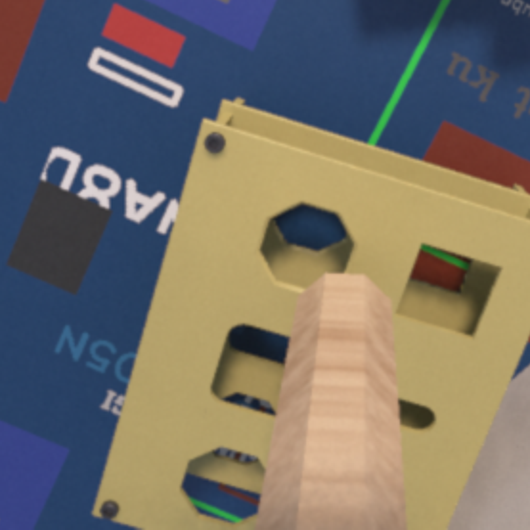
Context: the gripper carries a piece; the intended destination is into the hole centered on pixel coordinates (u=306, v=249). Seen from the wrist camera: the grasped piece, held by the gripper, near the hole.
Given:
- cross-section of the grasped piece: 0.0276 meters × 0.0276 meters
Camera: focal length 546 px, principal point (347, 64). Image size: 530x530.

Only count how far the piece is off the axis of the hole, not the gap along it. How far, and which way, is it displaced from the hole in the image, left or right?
13.4 mm right
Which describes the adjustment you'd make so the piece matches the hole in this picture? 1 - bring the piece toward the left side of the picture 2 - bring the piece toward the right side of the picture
1
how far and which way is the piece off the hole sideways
13.4 mm right
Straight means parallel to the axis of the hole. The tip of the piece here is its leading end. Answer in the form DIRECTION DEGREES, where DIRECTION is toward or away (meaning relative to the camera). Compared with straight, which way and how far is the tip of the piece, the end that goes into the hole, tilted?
toward 3
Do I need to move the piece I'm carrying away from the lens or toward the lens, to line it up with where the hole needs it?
I need to move it toward the lens.
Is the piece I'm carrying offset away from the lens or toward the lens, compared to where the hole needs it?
It's offset away from the lens.
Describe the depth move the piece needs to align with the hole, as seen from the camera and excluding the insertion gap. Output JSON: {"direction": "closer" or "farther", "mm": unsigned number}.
{"direction": "closer", "mm": 14.0}
